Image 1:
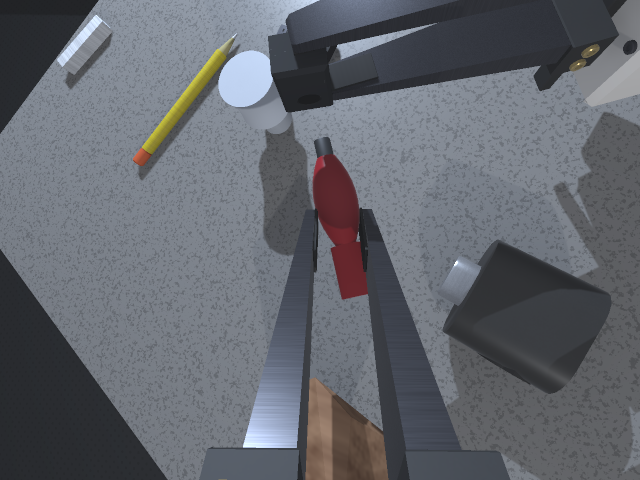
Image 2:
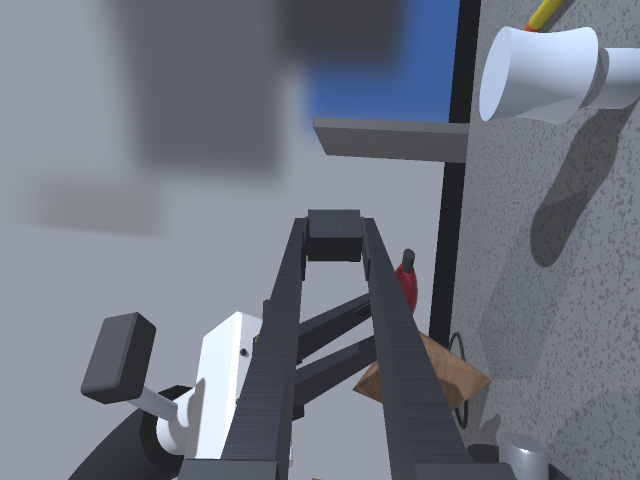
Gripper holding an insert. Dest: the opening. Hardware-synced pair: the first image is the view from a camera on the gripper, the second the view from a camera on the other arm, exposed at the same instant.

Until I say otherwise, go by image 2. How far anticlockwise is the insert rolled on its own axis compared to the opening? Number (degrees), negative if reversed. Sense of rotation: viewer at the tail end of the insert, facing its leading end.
-4

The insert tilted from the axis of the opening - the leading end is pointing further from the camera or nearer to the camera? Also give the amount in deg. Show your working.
Leading end at [409, 253]
20 mm back along its center line: [403, 284]
If it were straight, that would be at [402, 281]
The difference has a component of 3.2 px nearer to the camera
At about 1.5 px/mm, that's 3.2 / 1.5 = 2.1 mm
Its tail end leans asin(2.1 / 20) = 6° that way, so its leading end points further from the camera
=> 6° further

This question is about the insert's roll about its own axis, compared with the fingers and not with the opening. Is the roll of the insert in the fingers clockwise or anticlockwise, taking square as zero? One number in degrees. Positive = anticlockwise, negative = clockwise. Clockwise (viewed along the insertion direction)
1
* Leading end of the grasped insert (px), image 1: [321, 140]
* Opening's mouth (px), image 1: [309, 100]
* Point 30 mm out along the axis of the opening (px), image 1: [317, 174]
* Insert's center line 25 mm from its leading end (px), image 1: [333, 190]
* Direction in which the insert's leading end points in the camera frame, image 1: [-0.21, -0.96, 0.20]
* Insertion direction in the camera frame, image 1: [-0.10, -0.98, 0.19]
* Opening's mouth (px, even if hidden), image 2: [342, 250]
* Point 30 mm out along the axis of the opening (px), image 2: [340, 290]
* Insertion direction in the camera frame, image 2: [-0.01, -0.73, -0.68]
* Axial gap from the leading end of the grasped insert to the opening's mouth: 0.9 mm
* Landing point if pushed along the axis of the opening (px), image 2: [409, 252]
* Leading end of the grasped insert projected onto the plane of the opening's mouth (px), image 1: [321, 138]
